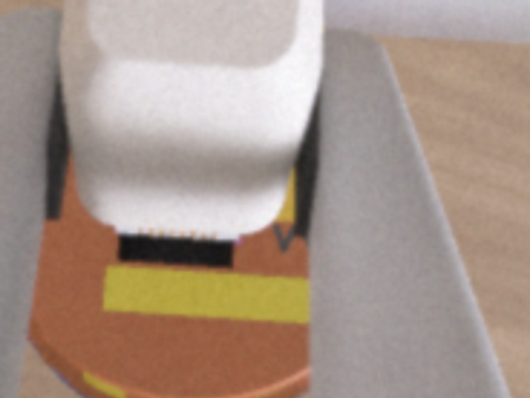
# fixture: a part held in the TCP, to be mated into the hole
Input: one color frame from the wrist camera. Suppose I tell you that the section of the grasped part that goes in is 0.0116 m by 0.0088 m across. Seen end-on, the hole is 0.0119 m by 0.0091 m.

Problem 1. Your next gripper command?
It's lined up and straight, so slide it straight in.
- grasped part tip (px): [179, 202]
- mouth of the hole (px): [177, 231]
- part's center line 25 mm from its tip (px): [185, 128]
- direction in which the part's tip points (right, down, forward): [-0.07, 0.45, 0.89]
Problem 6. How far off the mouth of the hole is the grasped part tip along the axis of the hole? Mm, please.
Hard to tell when looking along the axis: probably 0 to 18 mm. A side view would settle it.
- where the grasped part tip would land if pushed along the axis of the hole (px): [177, 231]
